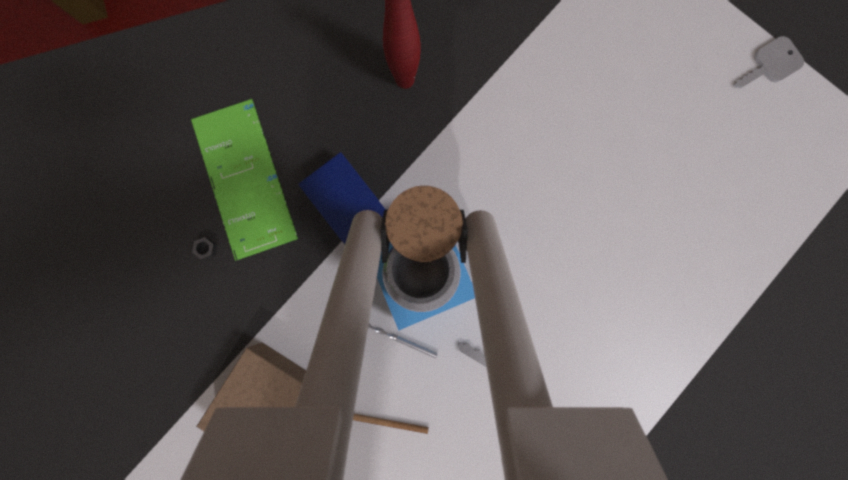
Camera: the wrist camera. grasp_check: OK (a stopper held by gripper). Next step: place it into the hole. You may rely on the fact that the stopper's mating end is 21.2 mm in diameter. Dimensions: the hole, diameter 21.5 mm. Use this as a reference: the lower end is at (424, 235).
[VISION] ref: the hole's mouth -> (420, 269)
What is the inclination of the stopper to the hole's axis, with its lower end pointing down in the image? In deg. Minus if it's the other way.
0
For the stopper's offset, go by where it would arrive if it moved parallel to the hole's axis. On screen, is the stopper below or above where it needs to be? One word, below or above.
above
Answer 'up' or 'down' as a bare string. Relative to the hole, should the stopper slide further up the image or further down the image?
down
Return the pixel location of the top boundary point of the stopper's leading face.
(424, 209)
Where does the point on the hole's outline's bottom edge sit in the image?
(420, 298)
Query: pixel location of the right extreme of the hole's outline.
(449, 269)
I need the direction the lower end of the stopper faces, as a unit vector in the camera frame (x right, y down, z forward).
[0.00, 0.09, 1.00]
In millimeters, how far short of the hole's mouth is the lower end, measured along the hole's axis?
Unclear from nearly end-on: roughly 0 to 13 mm. A side view would help.
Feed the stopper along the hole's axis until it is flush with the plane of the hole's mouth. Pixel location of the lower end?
(424, 236)
